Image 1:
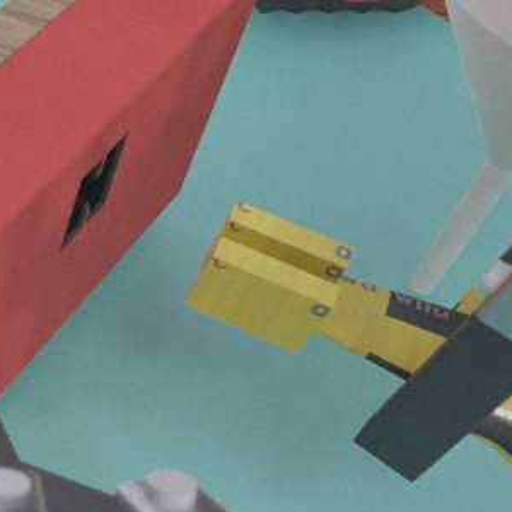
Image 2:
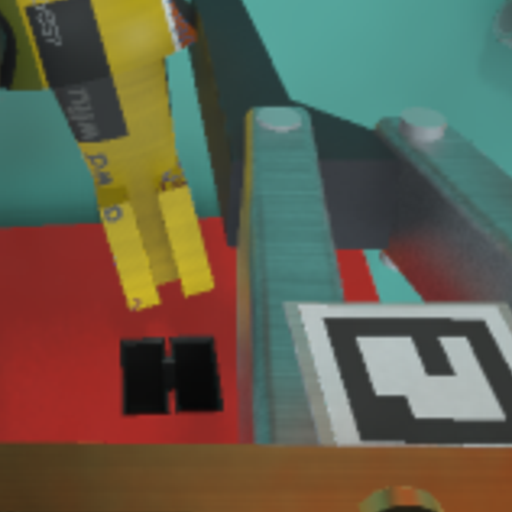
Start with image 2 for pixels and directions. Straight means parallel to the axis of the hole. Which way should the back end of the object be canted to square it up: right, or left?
It should be canted right.
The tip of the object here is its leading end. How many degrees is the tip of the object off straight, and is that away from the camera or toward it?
4°, toward the camera
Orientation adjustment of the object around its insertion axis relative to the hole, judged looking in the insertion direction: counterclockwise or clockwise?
clockwise
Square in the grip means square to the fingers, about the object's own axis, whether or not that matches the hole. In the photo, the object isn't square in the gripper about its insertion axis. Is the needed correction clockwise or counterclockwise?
Clockwise
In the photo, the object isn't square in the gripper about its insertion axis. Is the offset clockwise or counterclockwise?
Counterclockwise
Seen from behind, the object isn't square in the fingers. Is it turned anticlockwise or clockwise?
anticlockwise
